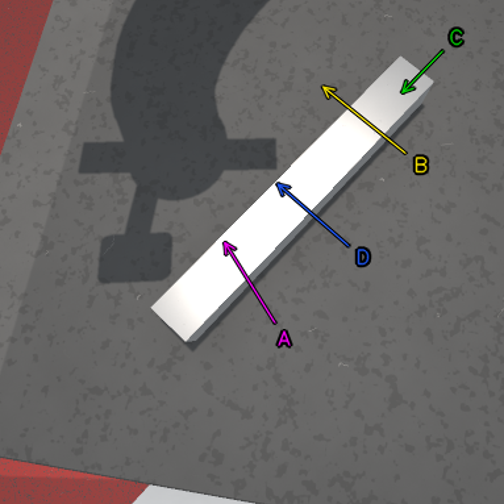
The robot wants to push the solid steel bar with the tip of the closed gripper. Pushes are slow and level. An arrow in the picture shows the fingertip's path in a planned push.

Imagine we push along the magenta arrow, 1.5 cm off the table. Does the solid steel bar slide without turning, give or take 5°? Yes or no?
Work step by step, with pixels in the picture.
The push goes from (274, 322) to (224, 242).
In the picture, it goes mostly up.
The center of mass is at (301, 194).
The push's line passes left of the center of mass.
Pushing up, left of the center of mass, turns it clockwise.
Answer: No
